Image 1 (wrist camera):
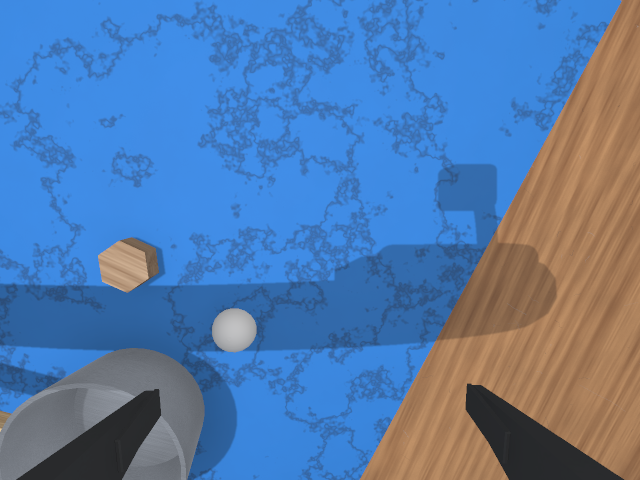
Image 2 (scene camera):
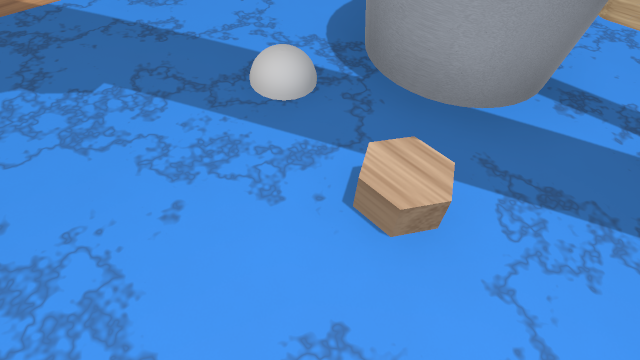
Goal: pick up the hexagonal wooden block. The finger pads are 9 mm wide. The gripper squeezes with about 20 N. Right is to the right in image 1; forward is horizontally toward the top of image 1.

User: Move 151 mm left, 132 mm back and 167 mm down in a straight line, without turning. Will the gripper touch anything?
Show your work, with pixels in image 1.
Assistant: Path of the gripper's tip: [314, 398] to [135, 424]
Height above the table: 190 mm to 22 mm
After 245 mm, a finger hits the pan at [185, 464].
Answer: Yes
